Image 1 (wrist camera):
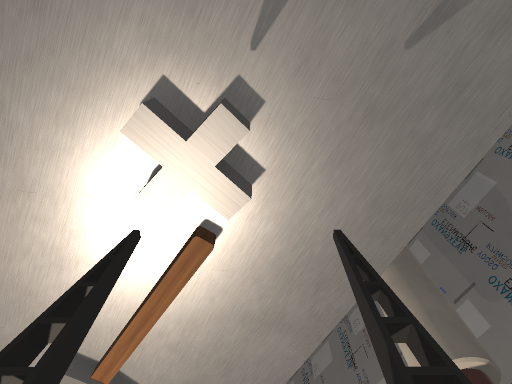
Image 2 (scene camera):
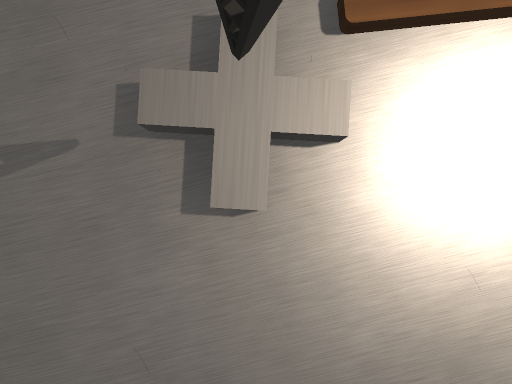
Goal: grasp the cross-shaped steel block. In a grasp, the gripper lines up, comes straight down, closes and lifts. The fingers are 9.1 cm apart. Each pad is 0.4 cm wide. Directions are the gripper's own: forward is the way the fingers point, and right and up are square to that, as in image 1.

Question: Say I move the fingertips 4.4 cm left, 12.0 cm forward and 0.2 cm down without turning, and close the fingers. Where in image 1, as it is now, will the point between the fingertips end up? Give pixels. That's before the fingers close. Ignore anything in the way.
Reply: [192, 157]

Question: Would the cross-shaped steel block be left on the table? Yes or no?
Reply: No
